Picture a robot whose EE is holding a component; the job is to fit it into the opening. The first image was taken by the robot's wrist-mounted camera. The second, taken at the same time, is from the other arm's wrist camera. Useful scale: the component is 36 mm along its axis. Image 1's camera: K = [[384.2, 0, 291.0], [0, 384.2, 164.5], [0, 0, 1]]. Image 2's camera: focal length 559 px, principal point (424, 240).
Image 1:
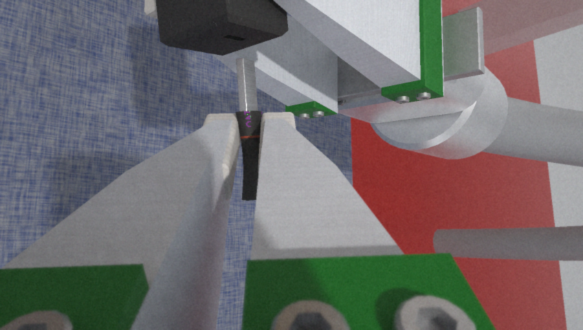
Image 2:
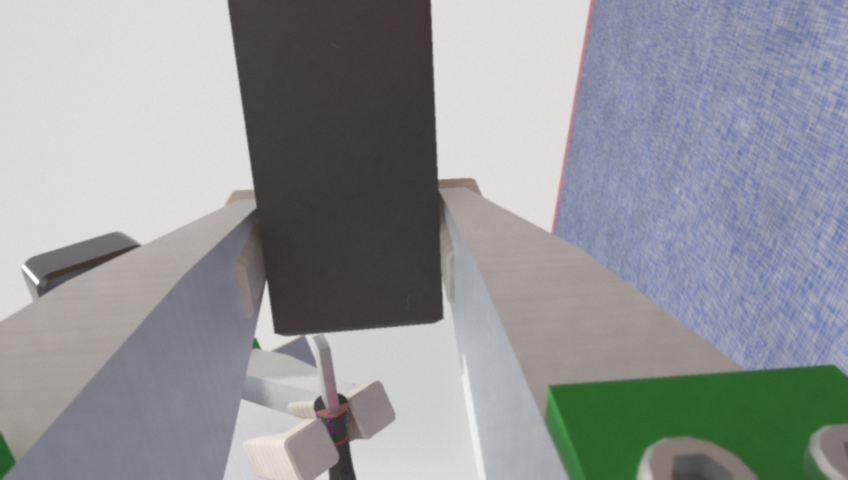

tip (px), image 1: (245, 60)
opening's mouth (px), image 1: (234, 38)
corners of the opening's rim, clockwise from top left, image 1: (221, 37), (228, 35), (247, 39), (240, 41)
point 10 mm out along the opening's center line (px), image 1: (238, 75)
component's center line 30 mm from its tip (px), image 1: (253, 174)
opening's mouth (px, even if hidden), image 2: (343, 308)
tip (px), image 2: (320, 341)
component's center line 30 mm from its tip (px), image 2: (342, 475)
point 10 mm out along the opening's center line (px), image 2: (348, 357)
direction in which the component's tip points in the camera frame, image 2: [-0.09, -0.95, -0.30]
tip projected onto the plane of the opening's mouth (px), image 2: (316, 306)
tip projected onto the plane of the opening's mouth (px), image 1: (242, 32)

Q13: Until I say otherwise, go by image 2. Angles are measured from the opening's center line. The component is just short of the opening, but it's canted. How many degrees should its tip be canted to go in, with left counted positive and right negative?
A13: -2.2°

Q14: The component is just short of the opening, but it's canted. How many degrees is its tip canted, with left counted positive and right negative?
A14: +2.2°

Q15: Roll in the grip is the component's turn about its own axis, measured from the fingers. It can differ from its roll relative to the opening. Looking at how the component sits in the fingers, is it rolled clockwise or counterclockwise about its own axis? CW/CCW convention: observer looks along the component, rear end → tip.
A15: counterclockwise

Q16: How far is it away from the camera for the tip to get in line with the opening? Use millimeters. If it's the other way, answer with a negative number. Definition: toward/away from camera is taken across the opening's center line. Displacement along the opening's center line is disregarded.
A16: -2

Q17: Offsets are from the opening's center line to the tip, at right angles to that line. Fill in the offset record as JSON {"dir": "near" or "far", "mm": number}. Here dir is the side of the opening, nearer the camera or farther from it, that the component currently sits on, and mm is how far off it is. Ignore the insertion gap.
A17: {"dir": "far", "mm": 2}

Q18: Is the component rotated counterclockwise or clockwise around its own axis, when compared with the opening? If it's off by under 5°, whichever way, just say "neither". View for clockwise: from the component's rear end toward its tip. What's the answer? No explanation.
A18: clockwise

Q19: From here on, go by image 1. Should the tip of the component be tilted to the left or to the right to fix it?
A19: The tip should be tilted to the left.

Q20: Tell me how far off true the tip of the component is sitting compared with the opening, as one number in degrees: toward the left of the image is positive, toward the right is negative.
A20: -1.6°
